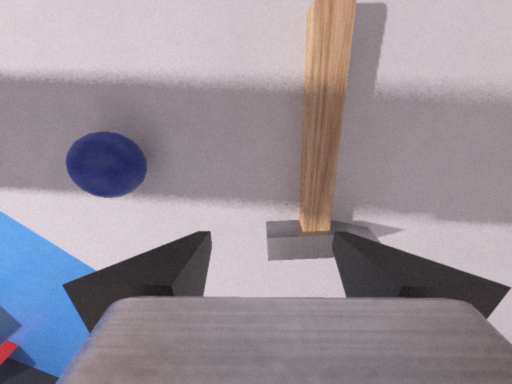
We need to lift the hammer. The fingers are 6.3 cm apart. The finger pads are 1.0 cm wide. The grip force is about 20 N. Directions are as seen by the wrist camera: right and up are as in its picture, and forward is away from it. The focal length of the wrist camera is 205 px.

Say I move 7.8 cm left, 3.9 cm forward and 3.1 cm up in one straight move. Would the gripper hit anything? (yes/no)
yes

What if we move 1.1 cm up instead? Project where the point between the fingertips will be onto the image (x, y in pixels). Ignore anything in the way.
(272, 217)

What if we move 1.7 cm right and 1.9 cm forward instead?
(297, 231)

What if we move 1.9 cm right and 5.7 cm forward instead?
(290, 222)

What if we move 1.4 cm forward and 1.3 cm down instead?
(270, 255)
